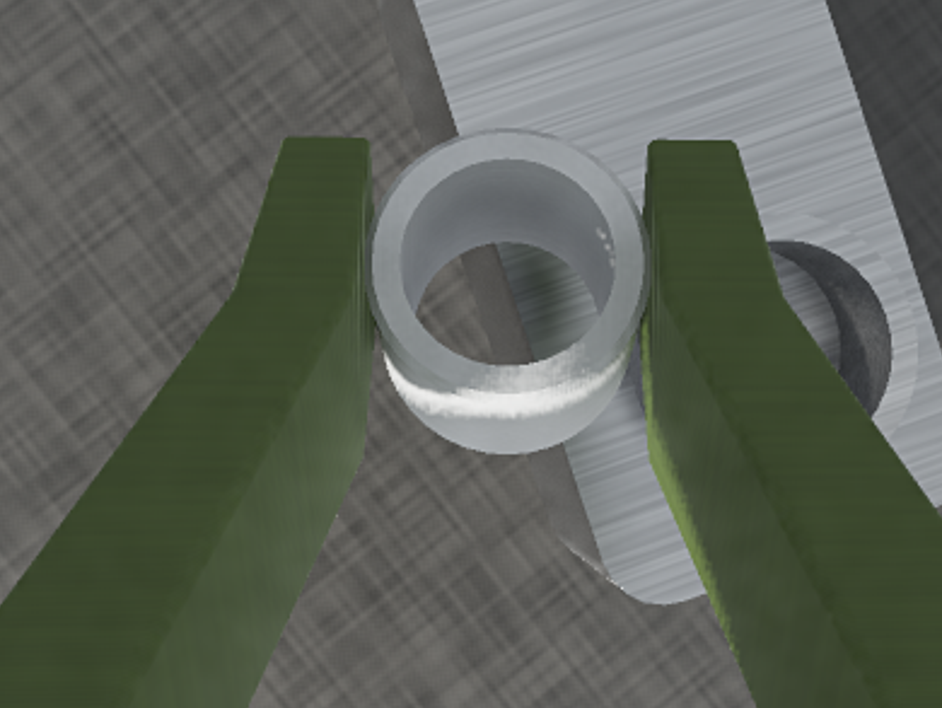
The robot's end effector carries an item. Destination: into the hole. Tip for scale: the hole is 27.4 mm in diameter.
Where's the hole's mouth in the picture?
(783, 352)
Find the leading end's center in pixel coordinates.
(506, 331)
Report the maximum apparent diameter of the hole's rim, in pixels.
225
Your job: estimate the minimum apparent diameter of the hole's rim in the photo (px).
217
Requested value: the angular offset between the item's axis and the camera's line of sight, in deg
14
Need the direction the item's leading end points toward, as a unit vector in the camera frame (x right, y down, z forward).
[0.02, 0.26, 0.97]
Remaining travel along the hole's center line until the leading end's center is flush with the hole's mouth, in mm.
20.1 mm
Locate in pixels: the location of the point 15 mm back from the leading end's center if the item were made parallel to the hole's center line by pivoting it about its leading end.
(526, 332)
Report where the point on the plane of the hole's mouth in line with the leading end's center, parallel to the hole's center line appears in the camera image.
(484, 329)
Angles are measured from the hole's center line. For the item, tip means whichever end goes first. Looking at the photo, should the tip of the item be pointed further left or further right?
It should be pointed further left.
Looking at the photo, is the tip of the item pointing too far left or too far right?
It's pointing too far right.
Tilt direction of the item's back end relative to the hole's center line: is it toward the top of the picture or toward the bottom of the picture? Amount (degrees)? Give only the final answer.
14° up
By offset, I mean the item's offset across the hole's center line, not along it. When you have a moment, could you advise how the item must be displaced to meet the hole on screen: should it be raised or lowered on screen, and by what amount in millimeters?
Lowered, 2.8 mm
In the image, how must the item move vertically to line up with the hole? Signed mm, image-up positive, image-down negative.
-2.8 mm
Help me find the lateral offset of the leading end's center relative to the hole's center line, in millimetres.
36.8
